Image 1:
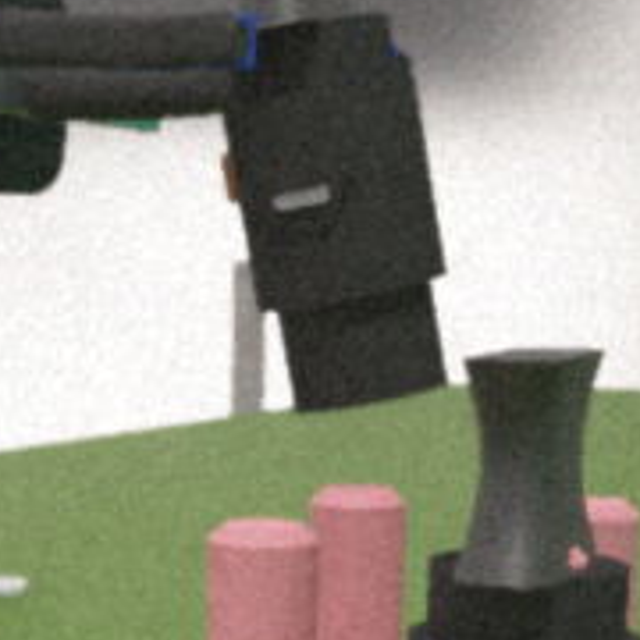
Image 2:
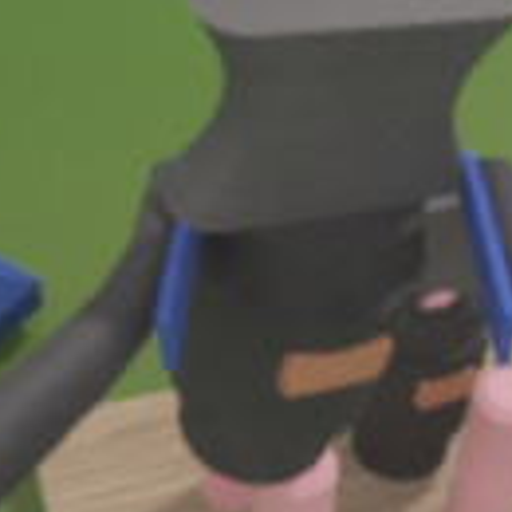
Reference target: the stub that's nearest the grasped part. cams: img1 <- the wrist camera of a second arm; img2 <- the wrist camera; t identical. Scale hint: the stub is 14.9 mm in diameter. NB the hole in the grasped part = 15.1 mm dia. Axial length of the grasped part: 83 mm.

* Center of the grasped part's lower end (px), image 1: (371, 397)
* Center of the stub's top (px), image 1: (358, 488)
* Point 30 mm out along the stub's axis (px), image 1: (363, 293)
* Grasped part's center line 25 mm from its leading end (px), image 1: (343, 238)
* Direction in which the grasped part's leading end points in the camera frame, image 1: [0.20, 0.96, 0.18]
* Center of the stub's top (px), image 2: (294, 457)
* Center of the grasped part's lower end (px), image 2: (255, 419)
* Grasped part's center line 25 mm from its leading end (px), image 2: (280, 332)
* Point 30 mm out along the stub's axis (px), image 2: (300, 340)
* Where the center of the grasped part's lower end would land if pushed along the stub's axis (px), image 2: (255, 469)
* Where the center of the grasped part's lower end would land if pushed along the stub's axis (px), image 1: (369, 483)
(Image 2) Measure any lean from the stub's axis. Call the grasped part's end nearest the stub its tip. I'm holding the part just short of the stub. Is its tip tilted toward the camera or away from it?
Away from the camera.
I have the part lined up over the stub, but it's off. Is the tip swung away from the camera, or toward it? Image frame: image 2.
Away from the camera.
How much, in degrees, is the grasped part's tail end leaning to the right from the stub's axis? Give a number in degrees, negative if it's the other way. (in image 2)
+8
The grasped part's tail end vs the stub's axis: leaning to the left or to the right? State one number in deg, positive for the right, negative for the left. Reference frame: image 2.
+8
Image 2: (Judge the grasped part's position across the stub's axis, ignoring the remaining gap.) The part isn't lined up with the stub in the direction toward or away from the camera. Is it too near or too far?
Too near
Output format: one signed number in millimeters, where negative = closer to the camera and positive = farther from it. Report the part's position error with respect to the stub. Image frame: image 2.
-2.9
